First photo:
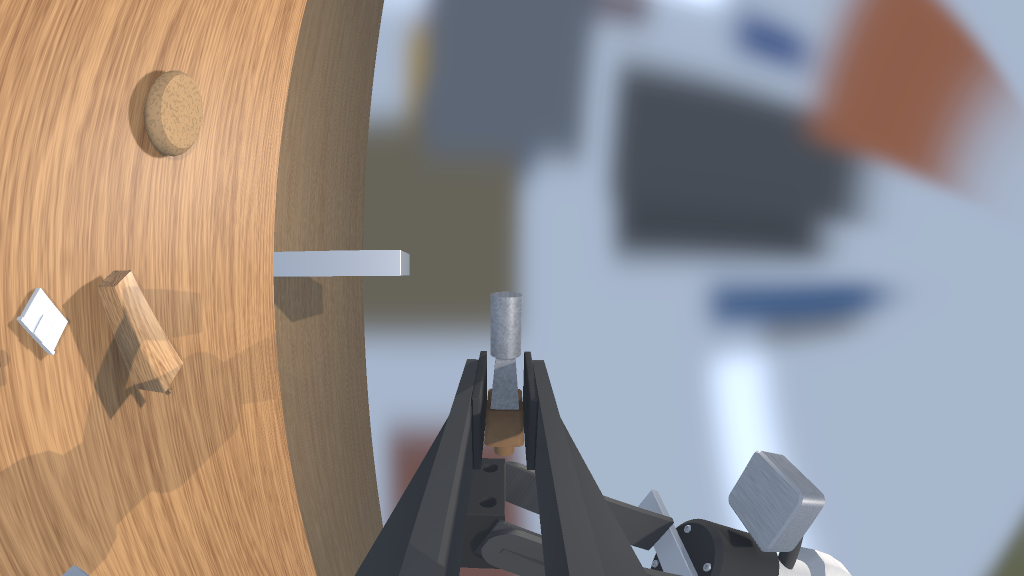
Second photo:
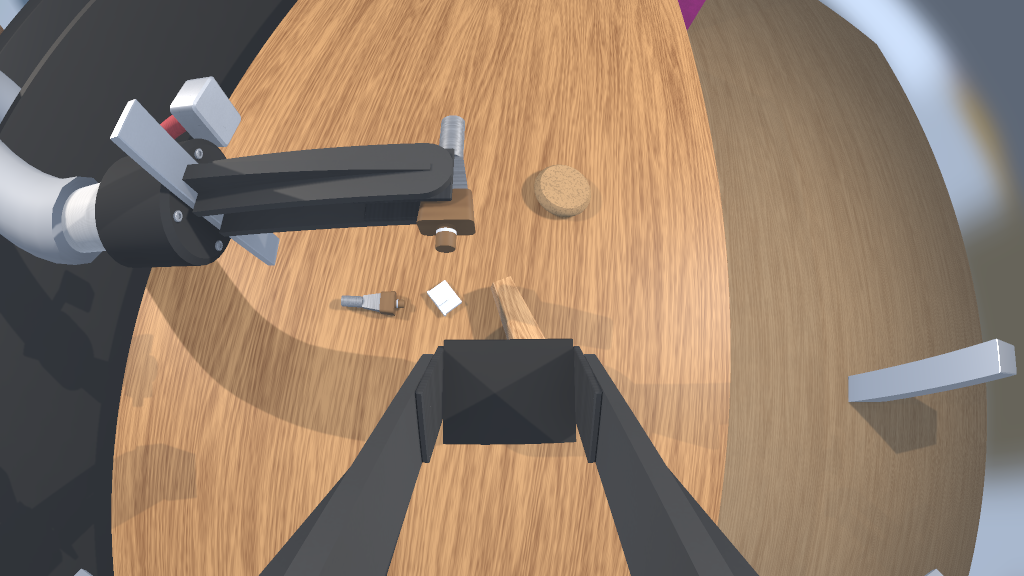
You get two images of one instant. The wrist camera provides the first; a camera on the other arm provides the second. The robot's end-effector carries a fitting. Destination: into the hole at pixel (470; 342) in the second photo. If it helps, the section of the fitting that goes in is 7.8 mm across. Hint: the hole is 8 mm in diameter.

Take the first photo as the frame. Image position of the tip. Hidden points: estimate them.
x=504, y=451
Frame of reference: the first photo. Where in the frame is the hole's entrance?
x=487, y=501
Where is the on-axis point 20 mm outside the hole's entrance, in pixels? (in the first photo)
x=487, y=465
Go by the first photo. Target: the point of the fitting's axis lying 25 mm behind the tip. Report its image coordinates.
x=505, y=392
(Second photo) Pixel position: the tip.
x=445, y=249
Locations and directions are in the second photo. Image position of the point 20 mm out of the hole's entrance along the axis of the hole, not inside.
x=471, y=289
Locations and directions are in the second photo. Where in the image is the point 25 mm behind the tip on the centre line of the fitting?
x=448, y=190
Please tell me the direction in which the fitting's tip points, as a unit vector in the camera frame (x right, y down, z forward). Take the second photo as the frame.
[0.01, 0.95, -0.31]
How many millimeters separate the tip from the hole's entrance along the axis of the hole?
34 mm
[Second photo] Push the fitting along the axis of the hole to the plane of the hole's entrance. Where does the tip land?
x=442, y=339
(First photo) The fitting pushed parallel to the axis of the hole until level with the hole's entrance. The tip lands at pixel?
x=503, y=516
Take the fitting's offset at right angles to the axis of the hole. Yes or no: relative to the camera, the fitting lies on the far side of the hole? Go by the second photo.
No
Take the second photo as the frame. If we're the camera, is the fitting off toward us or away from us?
toward us
